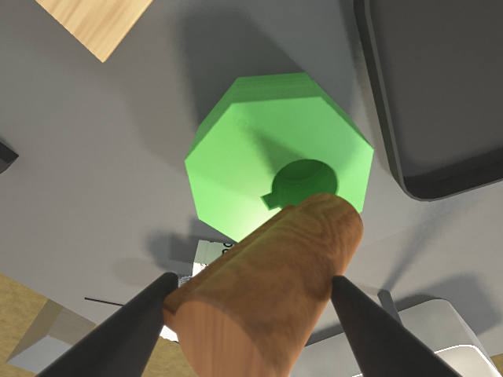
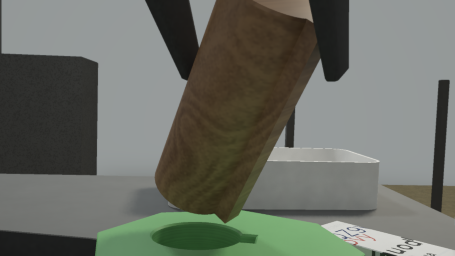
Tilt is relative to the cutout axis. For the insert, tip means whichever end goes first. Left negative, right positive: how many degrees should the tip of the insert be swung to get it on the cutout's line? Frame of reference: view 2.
16°
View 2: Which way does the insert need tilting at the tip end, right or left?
Right
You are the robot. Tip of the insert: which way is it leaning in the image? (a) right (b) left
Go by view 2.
b
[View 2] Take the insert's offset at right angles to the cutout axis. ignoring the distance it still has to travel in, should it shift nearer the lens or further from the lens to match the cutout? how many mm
nearer the lens, 18 mm
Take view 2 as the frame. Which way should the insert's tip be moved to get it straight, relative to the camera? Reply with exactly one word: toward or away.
toward
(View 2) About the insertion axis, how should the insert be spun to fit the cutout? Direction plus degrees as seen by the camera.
CCW 27°
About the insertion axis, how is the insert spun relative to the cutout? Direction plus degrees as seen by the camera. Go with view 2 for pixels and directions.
CW 27°
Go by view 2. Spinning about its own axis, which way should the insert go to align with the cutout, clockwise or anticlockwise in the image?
It should go anticlockwise.
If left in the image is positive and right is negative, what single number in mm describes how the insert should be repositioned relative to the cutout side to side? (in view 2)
-2 mm
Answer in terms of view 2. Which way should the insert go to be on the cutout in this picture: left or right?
right
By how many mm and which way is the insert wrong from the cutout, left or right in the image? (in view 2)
2 mm left
